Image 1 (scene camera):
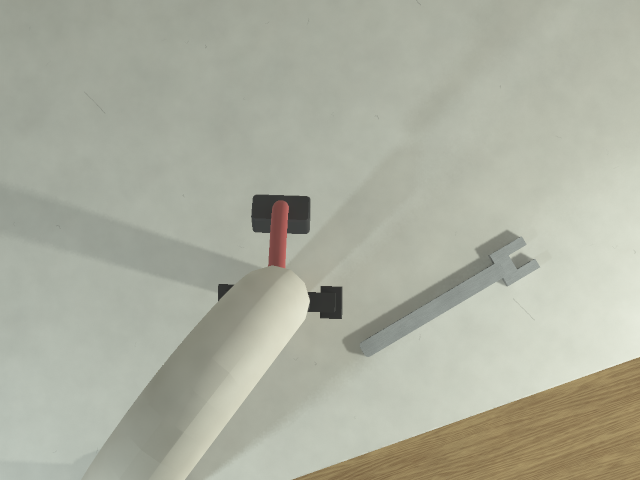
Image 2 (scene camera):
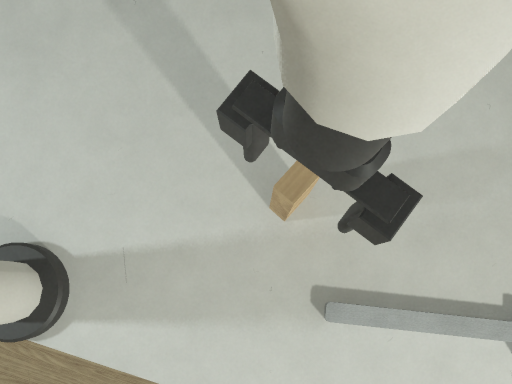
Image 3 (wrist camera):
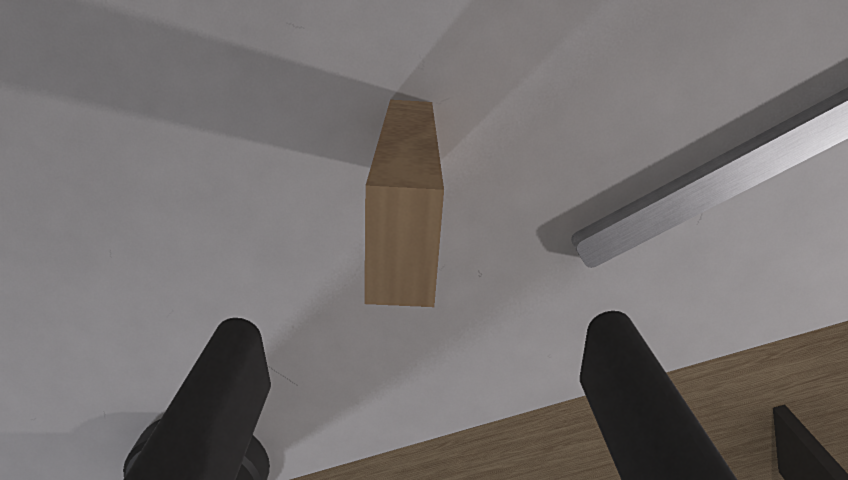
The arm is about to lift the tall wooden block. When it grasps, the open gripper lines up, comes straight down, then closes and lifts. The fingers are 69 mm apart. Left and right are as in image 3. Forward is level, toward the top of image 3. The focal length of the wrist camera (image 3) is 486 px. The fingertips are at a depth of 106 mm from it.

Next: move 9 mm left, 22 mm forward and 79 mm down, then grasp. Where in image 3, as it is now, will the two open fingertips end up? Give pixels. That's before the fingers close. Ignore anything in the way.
(295, 156) and (495, 152)

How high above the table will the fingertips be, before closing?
72 mm

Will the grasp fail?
No

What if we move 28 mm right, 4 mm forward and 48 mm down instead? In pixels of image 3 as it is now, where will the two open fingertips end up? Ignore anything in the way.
(400, 242) and (626, 238)

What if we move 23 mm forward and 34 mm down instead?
(291, 203) and (555, 198)

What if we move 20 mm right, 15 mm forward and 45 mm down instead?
(371, 213) and (610, 208)
